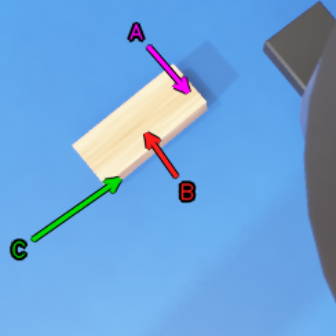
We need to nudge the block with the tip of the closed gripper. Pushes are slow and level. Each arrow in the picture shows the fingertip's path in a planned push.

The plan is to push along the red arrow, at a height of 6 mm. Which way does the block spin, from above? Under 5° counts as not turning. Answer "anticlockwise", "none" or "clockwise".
none

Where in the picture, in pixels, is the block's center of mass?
(141, 127)
